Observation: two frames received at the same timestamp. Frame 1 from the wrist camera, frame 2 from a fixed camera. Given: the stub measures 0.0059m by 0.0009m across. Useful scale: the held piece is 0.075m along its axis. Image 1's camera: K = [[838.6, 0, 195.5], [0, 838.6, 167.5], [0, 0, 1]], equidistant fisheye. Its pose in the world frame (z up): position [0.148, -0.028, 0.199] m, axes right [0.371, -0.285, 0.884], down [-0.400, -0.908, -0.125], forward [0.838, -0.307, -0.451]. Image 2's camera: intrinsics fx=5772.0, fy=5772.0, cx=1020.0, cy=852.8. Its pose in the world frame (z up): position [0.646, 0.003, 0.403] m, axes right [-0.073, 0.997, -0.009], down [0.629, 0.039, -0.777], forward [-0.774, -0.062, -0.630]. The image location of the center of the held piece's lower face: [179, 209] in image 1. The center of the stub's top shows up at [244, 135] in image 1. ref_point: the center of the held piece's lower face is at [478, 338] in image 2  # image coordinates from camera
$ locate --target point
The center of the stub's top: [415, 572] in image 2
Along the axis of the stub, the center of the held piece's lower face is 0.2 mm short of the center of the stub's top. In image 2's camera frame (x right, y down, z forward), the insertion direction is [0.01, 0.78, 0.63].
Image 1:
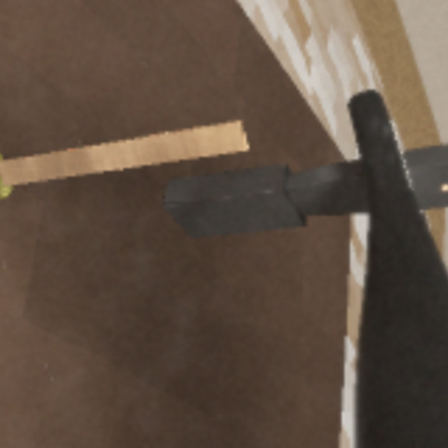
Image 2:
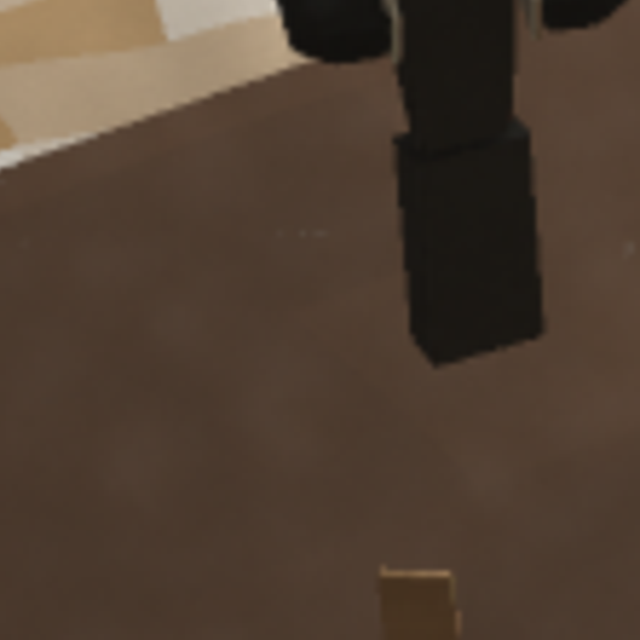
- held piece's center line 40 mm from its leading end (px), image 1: [431, 178]
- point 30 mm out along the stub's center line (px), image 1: [398, 111]
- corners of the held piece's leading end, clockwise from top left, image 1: [167, 178], [195, 212], [190, 239], [161, 206]
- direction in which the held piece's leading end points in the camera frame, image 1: [-0.88, 0.12, 0.45]
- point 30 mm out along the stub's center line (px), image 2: [385, 248]
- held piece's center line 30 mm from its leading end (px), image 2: [452, 23]
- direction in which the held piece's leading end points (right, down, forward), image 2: [0.01, 0.78, 0.63]
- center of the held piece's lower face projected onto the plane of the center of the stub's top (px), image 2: [478, 340]
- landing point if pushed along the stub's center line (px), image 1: [178, 209]
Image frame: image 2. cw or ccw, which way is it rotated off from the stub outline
ccw
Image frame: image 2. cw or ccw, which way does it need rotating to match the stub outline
cw
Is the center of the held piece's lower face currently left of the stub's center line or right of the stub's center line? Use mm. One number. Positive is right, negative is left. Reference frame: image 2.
+6.6
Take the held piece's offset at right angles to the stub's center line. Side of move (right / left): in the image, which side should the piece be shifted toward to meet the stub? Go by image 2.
Left
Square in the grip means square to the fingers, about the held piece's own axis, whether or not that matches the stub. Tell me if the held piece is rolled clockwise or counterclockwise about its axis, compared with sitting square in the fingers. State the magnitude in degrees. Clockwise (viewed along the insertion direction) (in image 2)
counterclockwise, 11°
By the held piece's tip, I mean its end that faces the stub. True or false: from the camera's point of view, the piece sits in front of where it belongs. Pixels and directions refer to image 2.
False
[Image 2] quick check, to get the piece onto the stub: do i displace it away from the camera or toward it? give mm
toward the camera, 31.6 mm
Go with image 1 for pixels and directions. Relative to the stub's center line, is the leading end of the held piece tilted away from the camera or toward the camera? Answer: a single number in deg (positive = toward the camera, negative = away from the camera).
0
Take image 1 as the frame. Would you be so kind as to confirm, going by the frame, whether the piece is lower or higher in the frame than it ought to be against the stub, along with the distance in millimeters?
Lower, 11.0 mm
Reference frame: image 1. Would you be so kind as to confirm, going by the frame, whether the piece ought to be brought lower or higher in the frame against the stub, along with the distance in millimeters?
Higher, 11.0 mm
